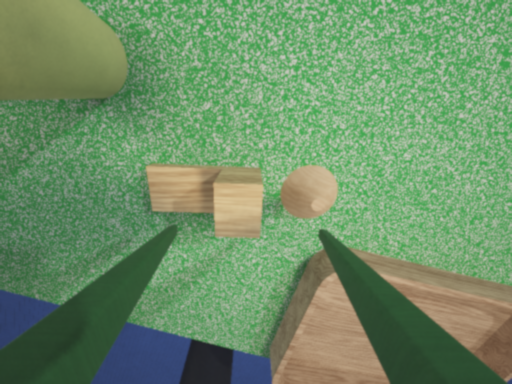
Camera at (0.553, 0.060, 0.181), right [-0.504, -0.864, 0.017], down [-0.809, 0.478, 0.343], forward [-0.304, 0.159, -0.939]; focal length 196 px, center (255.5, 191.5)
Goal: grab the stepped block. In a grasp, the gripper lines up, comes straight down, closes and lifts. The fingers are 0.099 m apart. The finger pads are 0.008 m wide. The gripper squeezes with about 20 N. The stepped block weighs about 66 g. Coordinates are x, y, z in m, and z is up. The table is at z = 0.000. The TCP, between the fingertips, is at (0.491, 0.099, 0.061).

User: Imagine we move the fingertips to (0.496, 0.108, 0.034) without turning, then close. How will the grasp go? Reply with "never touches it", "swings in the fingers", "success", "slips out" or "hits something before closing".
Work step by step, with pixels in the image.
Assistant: Open fingertips: (177, 213) and (296, 216)
Their height above the table: 0.034 m
Way in: clear.
The fingers overlap it by 0.018 m from their tips.
Width at the pads: 0.033 m
Once gripped, the pads press on it head-on.
Weight: about 66 g
Center of mass: (222, 195), 0.020 m horizontally from the middle of where it's gripped
The pads can hold that.
Answer: success
